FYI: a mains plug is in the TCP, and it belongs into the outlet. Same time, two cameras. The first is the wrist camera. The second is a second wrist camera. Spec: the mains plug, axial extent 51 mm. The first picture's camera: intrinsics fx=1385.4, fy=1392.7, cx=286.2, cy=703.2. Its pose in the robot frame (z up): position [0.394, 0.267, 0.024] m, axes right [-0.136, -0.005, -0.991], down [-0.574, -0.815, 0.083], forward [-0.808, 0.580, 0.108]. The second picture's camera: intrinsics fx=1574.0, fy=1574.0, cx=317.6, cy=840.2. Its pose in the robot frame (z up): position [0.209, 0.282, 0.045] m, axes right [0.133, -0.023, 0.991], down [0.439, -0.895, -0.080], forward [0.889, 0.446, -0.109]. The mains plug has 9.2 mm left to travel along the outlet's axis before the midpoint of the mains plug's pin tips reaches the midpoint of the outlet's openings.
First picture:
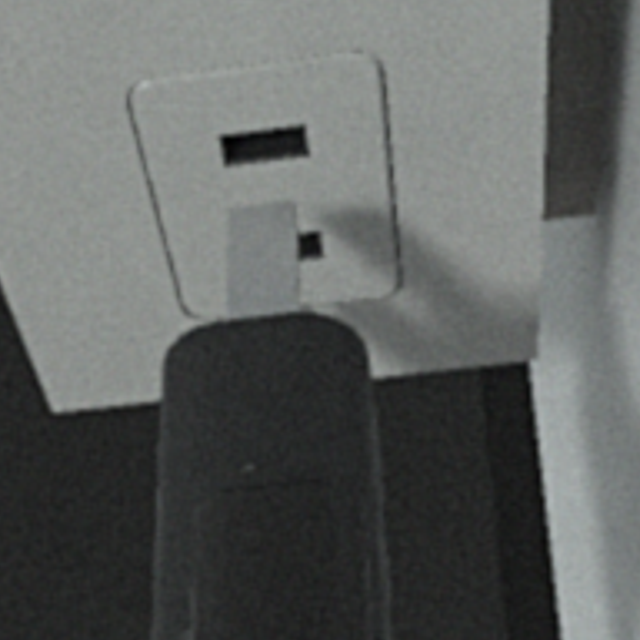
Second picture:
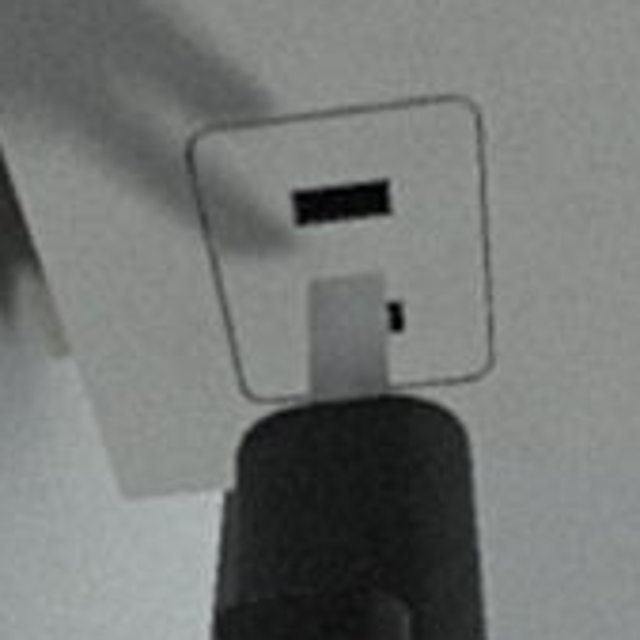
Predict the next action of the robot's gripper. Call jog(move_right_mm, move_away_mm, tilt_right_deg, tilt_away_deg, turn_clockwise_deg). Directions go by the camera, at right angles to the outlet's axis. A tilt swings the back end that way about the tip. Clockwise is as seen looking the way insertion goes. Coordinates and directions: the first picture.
jog(0.3, 0.5, 0, 0, 0)

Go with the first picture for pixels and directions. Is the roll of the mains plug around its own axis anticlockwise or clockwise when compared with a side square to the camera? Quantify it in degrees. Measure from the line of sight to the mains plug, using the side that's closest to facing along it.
Anticlockwise, 7.4°
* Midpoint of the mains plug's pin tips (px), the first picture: (272, 260)
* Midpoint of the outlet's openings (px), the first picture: (273, 199)
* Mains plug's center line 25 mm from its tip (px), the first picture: (275, 460)
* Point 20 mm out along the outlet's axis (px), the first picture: (276, 344)
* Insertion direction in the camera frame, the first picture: [-0.02, -0.86, 0.51]
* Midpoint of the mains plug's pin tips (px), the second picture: (355, 340)
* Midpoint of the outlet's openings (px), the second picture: (350, 264)
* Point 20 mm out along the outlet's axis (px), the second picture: (355, 427)
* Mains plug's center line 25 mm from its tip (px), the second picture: (362, 562)
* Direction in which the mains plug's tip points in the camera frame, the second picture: [-0.01, -0.85, 0.52]
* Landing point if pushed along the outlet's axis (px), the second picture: (353, 269)
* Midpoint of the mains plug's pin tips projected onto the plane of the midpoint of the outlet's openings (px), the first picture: (271, 195)
